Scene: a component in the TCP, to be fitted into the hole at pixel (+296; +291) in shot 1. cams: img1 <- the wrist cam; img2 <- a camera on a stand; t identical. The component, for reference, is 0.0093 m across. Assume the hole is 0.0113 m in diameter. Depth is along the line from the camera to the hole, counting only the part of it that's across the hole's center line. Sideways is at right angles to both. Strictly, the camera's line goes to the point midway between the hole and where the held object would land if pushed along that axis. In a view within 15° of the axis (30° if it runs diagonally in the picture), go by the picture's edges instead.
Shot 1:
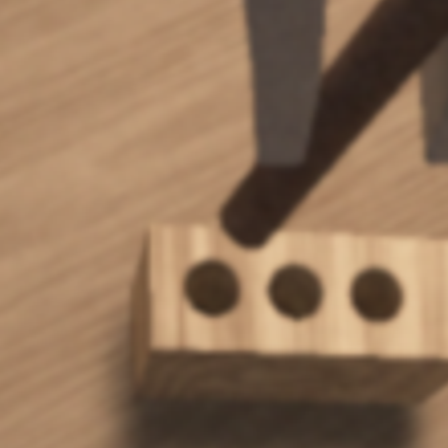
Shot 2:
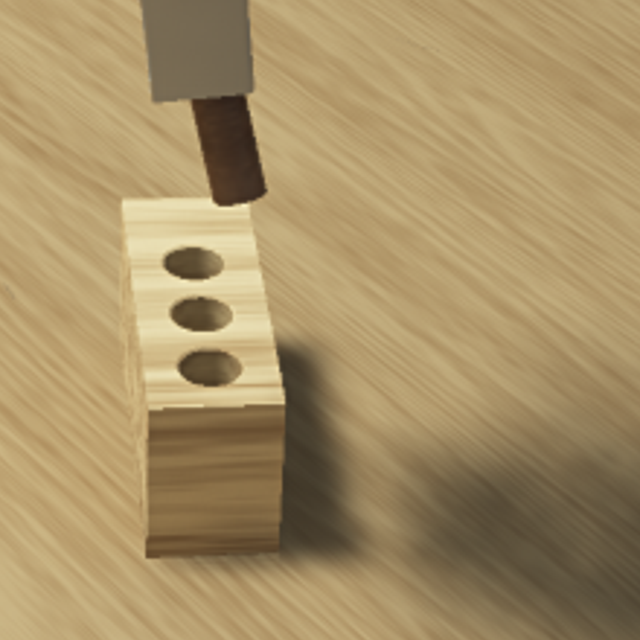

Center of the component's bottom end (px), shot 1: [244, 224]
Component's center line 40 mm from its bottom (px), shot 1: [395, 39]
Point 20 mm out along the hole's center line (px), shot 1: [325, 249]
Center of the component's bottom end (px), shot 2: [240, 196]
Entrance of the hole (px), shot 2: [202, 312]
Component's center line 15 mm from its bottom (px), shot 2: [221, 112]
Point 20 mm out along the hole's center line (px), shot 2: [204, 220]
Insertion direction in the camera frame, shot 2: [-0.07, 0.79, 0.60]
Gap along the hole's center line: 36.7 mm
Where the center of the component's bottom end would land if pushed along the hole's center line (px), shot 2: [233, 372]
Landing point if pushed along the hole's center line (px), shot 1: [202, 307]

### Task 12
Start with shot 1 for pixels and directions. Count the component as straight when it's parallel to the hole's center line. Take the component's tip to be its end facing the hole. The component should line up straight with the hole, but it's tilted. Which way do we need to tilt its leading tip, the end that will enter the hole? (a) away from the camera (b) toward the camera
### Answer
a

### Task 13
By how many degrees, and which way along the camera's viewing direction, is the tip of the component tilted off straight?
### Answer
19.6° toward the camera

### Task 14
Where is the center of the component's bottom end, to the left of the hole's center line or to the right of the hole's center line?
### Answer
Left

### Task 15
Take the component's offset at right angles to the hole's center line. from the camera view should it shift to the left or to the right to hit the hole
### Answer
to the right

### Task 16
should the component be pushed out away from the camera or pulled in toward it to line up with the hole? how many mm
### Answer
pushed out away from the camera, 13.0 mm

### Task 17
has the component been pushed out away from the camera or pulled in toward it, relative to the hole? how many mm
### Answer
pulled in toward the camera, 13.0 mm

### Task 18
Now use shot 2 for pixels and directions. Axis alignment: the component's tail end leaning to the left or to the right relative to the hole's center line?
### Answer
Left

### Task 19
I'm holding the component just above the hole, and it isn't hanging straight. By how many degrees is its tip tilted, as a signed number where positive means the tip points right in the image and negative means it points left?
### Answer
14.0°
